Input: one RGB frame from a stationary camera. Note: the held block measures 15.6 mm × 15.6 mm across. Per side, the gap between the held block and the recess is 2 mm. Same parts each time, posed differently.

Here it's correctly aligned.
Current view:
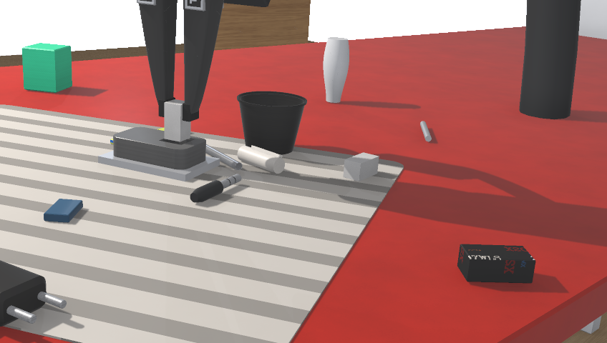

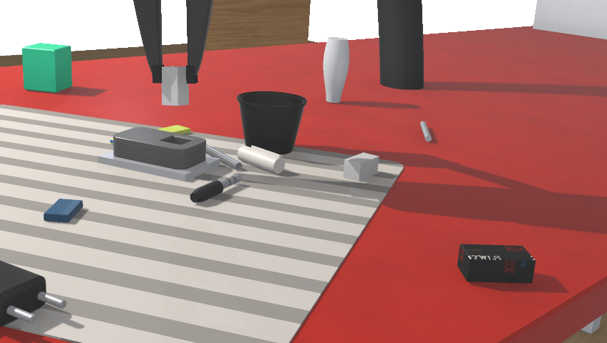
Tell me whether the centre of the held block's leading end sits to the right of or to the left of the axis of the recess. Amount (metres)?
Left, 0.0018 m

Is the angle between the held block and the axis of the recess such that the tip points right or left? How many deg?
Right, 2°

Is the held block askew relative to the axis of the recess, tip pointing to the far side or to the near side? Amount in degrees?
Near side, 8°

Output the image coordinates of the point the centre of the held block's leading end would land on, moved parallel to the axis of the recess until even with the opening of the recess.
x=175, y=141

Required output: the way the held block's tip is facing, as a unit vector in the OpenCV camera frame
[-0.01, 0.99, 0.17]

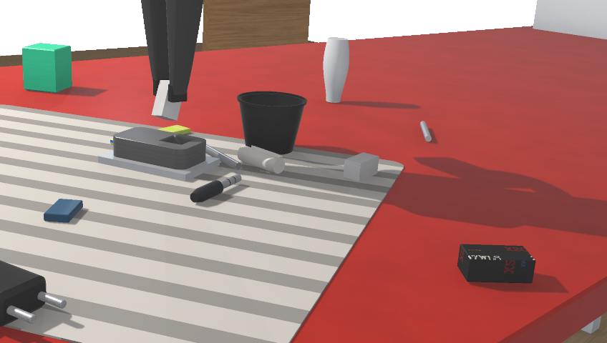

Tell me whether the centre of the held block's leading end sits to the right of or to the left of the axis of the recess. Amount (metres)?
Left, 0.0110 m

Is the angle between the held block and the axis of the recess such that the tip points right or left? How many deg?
Left, 13°

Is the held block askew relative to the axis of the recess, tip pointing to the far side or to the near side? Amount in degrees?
Near side, 21°

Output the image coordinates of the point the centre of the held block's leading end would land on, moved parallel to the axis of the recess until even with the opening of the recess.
x=164, y=135

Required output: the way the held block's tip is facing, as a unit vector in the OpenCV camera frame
[-0.22, 0.97, -0.09]

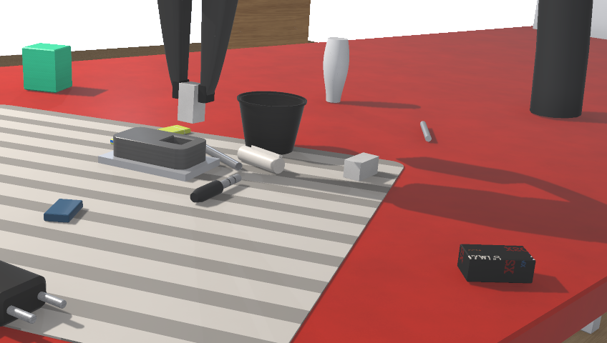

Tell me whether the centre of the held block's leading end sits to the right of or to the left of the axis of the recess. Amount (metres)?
Right, 0.0108 m

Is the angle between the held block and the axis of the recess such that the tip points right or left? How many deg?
Left, 2°

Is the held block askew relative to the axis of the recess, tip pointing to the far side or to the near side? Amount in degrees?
Near side, 3°

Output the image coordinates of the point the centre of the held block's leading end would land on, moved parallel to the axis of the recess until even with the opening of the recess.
x=190, y=142

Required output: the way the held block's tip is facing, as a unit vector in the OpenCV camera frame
[-0.09, 0.96, 0.25]
